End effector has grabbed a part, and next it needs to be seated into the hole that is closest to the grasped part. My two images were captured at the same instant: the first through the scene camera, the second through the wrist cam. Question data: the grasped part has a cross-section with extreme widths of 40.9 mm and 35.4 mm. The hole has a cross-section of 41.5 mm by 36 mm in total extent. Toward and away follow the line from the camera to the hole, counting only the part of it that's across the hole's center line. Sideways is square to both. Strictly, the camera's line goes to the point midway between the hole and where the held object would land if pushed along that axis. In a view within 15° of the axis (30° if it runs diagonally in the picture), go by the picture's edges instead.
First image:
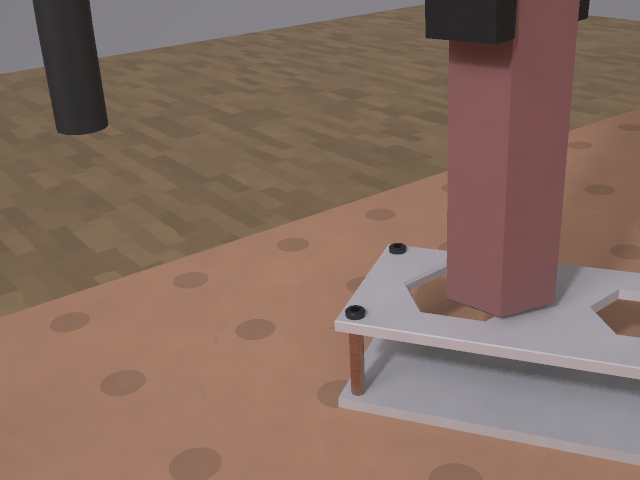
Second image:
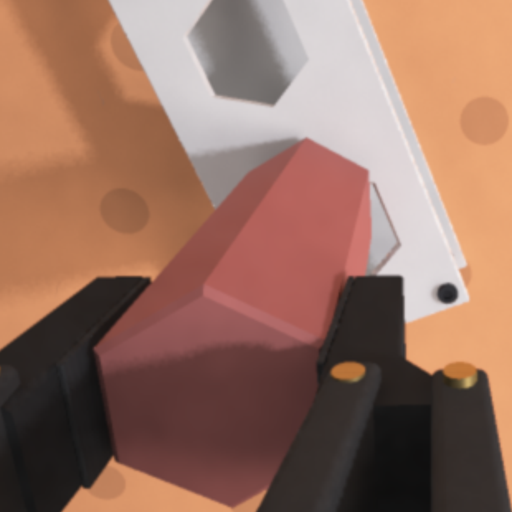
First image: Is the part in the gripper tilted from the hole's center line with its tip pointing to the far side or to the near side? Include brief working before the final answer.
If it were straight, the part would be seen about 62° from end-on
It's seen about 60° from end-on
Its rear end leans 62 - 60 = 2° to the near side, so its tip points to the far side
Answer: far side
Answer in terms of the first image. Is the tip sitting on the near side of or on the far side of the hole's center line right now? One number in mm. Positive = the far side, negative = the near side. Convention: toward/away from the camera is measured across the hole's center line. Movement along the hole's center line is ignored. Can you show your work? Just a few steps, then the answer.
The first image: tip at (499, 287), hole at (463, 290)
The second image: tip at (312, 203), hole at (331, 235)
Let g be the gap along the axis, d the offset away from the first image's camera, and s the offset to the right in the first image
s ≈ 12.1 mm
In the first image it looks 1.2 mm out along the axis: 0.88 g + 0.48 d - 0.01 s = 1.2
In the second image it looks -9.1 mm across the axis (right is positive): -0.59 d - 0.81 s = -9.1
Solving: g = 2.1 mm, d = -1.2 mm
Answer: -1.2
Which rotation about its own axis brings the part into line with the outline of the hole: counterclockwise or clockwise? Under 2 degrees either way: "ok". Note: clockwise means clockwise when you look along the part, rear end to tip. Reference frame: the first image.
counterclockwise
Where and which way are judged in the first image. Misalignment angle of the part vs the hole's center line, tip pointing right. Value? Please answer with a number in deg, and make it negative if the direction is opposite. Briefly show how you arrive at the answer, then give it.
Tip at (499, 287)
50 mm back along its center line: (505, 151)
If it were straight, that would be at (506, 150)
The difference has a component of 1.0 px left
At about 3.21 px/mm, that's 1.0 / 3.21 = 0.3 mm
Its rear end leans asin(0.3 / 50) = 0° that way
Answer: 0
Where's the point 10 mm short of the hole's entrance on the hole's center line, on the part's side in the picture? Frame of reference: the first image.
(464, 264)
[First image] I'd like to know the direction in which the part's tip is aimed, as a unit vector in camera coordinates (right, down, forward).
[0.06, 0.90, 0.44]
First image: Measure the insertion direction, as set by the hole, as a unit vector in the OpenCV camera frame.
[0.04, 0.91, 0.41]
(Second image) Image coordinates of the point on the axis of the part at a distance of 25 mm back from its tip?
(300, 228)
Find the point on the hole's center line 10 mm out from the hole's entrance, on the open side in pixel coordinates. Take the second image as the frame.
(327, 245)
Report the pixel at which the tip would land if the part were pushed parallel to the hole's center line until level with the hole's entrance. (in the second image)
(313, 201)
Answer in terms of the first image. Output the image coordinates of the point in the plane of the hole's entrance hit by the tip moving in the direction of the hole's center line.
(499, 293)
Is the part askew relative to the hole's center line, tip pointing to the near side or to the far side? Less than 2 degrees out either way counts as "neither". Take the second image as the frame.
neither
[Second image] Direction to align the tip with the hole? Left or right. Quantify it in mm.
9.5 mm right
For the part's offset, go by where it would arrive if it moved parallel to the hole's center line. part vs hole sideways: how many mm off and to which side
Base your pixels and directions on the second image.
9.5 mm, left
